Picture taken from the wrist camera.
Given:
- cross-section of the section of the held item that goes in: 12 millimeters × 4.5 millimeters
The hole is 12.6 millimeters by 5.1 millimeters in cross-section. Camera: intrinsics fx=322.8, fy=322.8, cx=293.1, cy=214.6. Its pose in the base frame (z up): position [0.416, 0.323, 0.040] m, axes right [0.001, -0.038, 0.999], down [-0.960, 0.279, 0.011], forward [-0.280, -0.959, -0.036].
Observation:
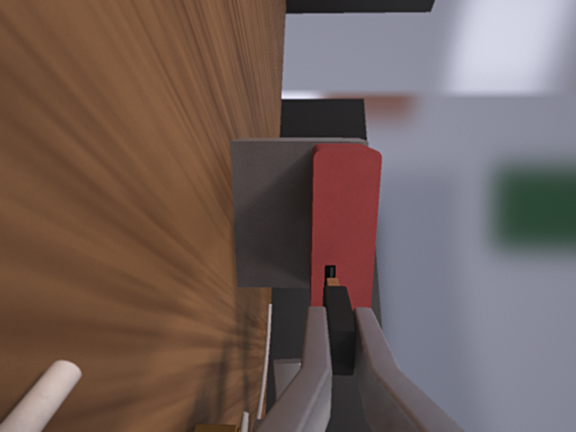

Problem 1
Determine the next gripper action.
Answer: It's lined up and straight, so push it straight in.
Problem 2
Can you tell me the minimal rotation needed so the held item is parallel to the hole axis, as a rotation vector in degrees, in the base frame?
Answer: [0, 0, 0]
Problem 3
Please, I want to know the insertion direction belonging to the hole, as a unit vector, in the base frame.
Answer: [0.00, -1.00, 0.00]
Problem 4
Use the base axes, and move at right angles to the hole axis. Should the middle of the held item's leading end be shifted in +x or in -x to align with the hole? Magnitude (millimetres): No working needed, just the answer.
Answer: +x, 0.2 mm
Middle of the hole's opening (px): (329, 277)
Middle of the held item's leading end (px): (331, 290)
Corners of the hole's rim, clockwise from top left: (324, 264), (335, 265), (334, 289), (323, 289)
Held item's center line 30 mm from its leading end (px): (338, 335)
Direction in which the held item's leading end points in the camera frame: [0.03, -0.29, 0.96]
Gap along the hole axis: 11.4 mm
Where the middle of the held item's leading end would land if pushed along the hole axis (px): (329, 277)
